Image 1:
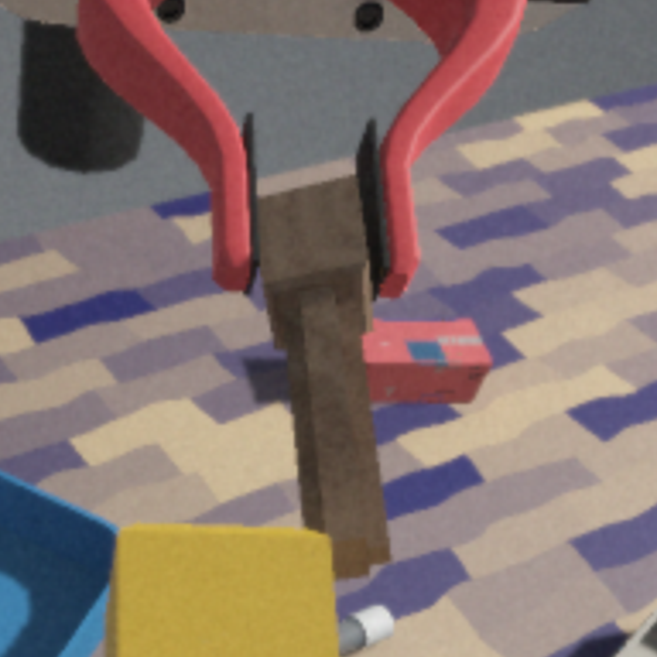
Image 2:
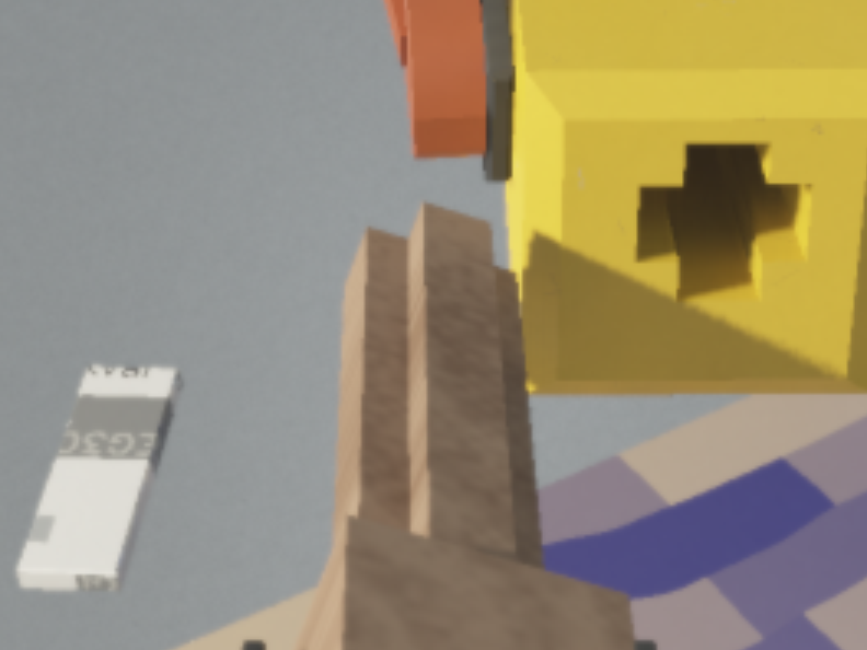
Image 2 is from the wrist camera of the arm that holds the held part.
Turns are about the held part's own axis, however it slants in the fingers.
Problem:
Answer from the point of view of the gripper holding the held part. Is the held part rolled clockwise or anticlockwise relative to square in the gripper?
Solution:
clockwise
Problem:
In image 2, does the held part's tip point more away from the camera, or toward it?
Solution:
away
